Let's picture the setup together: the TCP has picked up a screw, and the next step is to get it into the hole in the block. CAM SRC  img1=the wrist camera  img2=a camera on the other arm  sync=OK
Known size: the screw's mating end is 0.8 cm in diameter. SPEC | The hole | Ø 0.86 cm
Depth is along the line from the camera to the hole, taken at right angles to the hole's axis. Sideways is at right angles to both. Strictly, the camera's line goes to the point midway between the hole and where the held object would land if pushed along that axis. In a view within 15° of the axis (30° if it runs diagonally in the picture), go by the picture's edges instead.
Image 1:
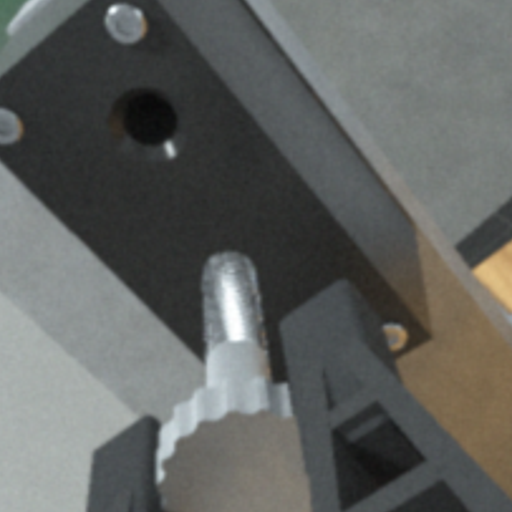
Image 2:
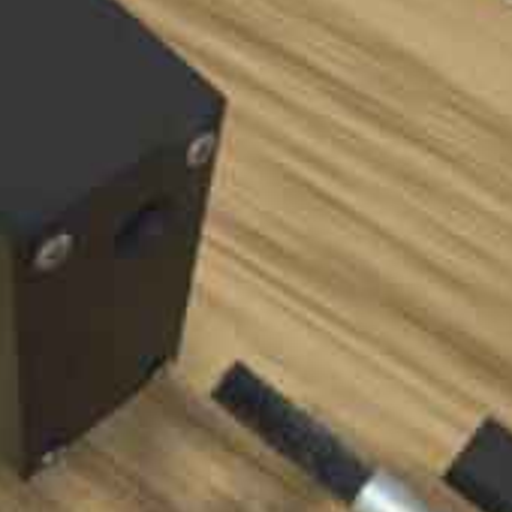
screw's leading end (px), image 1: (228, 274)
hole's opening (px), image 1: (148, 125)
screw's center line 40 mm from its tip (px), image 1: (244, 436)
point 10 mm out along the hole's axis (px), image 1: (139, 153)
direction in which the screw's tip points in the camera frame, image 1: [-0.10, -0.55, 0.83]
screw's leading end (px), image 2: (223, 378)
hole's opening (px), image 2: (142, 228)
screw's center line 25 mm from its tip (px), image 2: (364, 490)
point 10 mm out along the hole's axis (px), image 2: (191, 276)
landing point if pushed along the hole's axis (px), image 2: (140, 293)
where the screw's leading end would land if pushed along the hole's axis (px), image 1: (236, 214)
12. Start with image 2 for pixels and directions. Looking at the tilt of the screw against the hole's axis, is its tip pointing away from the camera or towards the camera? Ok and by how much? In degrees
towards, 4°
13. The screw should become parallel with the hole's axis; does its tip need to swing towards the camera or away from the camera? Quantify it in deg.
away, 4°
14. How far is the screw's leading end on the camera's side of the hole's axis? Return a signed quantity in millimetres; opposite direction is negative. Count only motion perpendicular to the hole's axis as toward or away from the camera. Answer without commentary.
-18
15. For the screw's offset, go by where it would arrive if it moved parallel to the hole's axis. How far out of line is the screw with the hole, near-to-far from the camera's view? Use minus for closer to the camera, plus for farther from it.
+18 mm
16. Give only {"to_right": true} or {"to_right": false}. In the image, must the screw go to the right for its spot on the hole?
{"to_right": true}
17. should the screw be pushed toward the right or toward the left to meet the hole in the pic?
toward the right
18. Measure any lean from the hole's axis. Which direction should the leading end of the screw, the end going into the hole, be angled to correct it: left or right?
right
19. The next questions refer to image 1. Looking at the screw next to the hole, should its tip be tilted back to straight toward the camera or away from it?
Its tip should be tilted back toward the camera.
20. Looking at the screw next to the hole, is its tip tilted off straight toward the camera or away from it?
Its tip is tilted off away from the camera.
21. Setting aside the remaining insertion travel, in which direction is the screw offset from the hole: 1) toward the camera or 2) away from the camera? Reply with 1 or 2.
2
